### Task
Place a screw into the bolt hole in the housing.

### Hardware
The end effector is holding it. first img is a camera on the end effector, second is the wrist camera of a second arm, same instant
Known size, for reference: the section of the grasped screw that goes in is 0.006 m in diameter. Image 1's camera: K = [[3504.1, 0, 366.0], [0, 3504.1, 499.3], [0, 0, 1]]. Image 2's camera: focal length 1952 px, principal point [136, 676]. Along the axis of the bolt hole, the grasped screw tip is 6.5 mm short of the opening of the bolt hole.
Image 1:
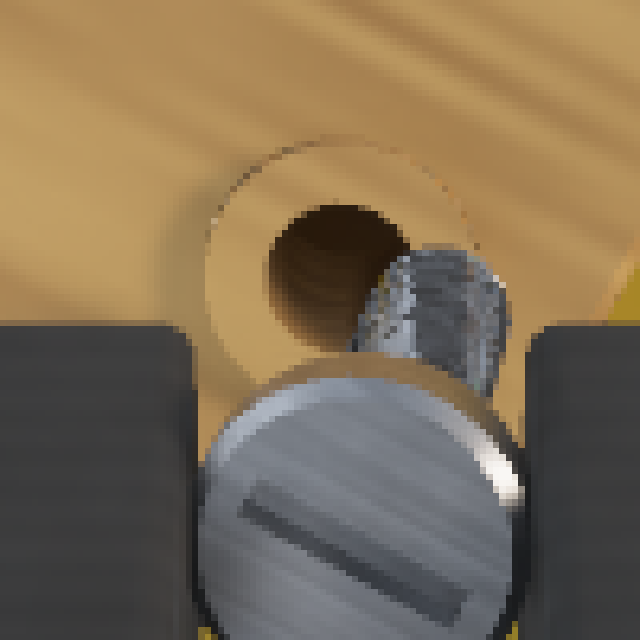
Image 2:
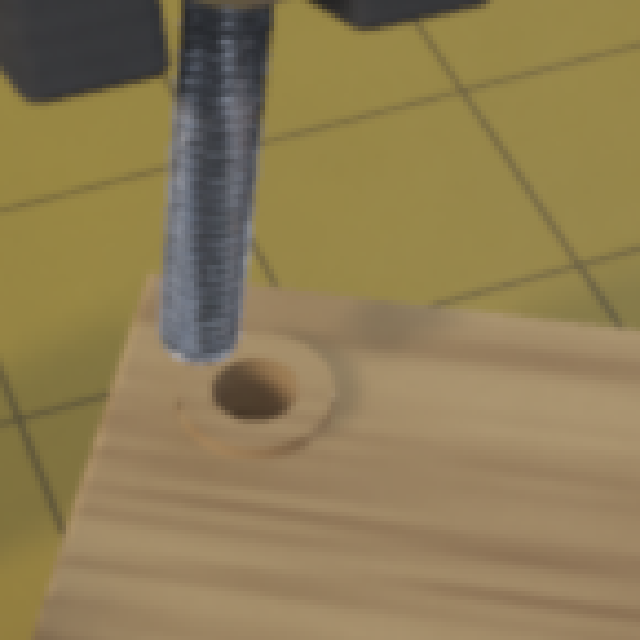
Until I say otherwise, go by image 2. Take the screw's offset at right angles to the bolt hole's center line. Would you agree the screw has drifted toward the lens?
Yes

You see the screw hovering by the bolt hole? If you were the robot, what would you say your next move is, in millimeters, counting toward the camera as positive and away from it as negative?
-1.0 mm
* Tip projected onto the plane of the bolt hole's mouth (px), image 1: [438, 281]
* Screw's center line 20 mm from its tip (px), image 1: [398, 432]
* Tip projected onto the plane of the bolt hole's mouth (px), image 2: [201, 401]
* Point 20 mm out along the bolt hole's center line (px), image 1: [337, 387]

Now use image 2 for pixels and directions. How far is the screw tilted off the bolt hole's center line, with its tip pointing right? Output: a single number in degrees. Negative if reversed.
-5.4

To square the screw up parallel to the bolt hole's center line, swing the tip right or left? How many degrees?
5.4° right
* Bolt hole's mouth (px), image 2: [255, 389]
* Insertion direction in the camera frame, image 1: [0.00, -0.27, 0.96]
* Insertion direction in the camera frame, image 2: [0.06, 0.58, 0.81]

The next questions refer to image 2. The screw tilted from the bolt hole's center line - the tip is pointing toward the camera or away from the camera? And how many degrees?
1.6° toward

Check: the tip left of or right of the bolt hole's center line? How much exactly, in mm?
4.1 mm left

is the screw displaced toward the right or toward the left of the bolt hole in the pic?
toward the left
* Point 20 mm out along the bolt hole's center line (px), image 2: [253, 182]
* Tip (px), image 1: [441, 313]
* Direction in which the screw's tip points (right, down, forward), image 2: [-0.04, 0.60, 0.80]
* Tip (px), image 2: [198, 339]
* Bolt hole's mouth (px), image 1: [341, 278]

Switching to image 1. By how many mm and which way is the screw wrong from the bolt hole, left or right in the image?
4.2 mm right

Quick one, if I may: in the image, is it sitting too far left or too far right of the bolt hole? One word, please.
right
